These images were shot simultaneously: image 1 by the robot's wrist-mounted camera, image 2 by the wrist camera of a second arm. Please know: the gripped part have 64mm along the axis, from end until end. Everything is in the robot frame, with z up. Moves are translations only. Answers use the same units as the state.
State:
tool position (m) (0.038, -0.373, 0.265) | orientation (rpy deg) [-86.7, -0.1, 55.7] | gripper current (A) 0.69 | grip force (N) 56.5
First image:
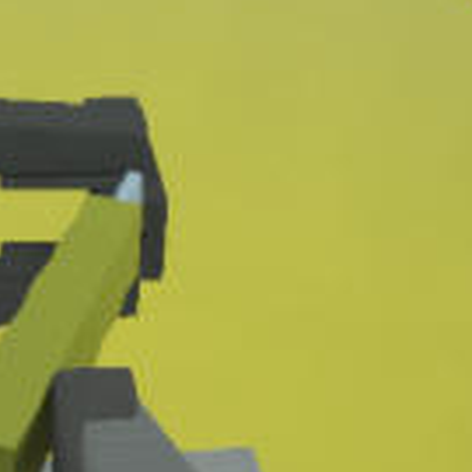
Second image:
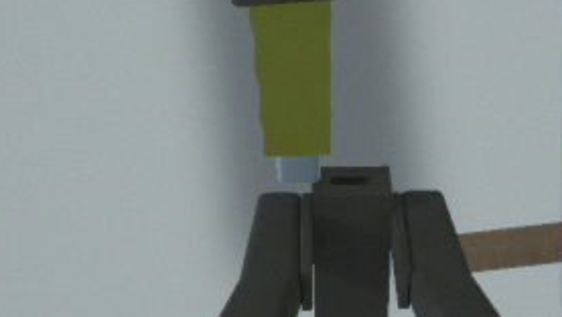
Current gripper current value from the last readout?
0.69 A
